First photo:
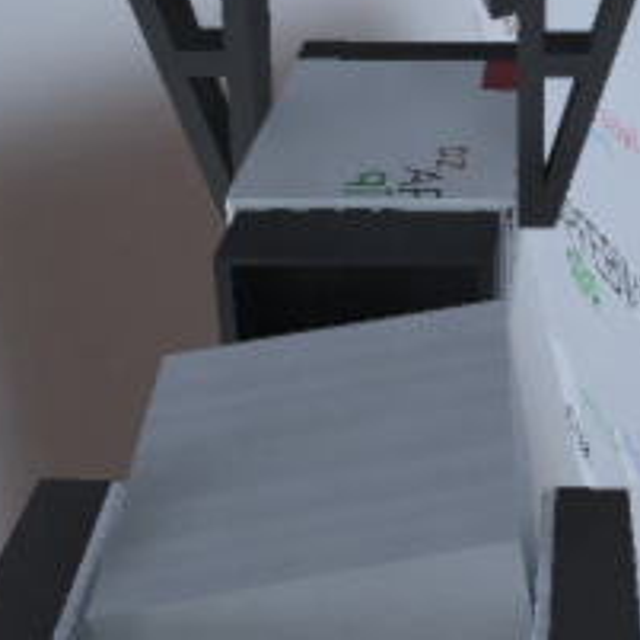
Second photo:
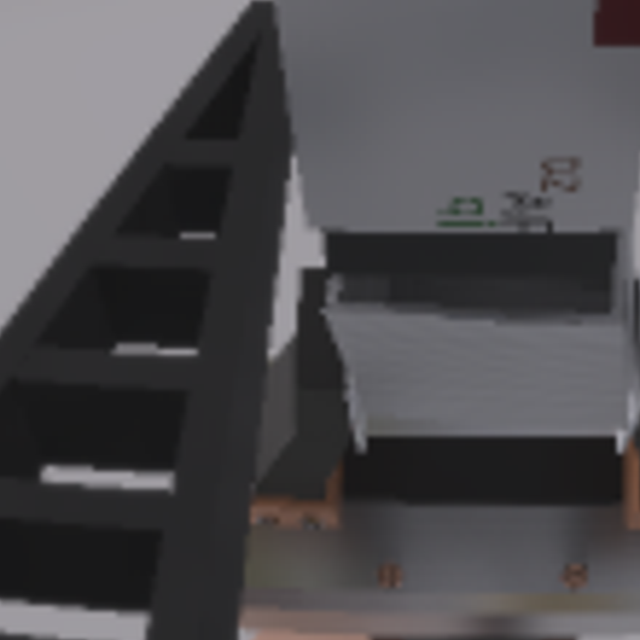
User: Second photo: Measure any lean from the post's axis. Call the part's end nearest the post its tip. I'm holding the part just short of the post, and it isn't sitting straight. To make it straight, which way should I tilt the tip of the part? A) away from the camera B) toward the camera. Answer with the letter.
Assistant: A
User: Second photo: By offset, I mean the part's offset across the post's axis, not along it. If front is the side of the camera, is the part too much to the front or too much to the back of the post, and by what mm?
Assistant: Too much to the back, 2.9 mm.
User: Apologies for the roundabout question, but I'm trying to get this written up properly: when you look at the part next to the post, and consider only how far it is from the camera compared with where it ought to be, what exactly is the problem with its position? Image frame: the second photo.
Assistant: It's too far from the camera
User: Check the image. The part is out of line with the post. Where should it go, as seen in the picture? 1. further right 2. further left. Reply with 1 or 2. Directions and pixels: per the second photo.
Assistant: 2
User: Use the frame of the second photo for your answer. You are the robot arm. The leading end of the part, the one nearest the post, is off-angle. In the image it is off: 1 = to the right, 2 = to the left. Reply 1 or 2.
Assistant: 2
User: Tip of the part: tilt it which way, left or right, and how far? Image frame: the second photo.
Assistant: 6° to the right
